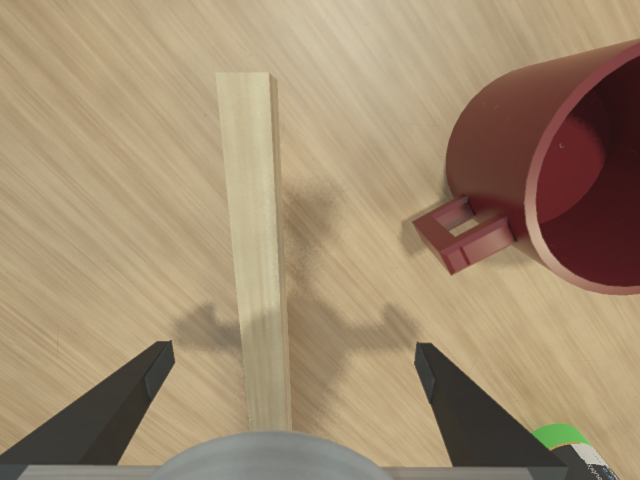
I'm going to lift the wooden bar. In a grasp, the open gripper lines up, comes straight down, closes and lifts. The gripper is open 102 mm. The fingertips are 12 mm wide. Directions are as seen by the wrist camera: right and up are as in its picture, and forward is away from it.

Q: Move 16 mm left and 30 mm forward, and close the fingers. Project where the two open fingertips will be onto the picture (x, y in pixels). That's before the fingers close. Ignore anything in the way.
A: [167, 332] and [367, 333]

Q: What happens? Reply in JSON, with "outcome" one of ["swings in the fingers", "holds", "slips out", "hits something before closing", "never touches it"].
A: {"outcome": "never touches it"}

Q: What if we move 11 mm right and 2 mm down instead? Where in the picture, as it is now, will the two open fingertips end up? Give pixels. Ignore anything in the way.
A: [200, 355] and [441, 357]

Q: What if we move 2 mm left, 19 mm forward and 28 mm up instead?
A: [186, 279] and [399, 280]

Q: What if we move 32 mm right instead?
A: [248, 351] and [489, 352]

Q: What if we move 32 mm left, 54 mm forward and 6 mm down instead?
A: [158, 331] and [334, 332]
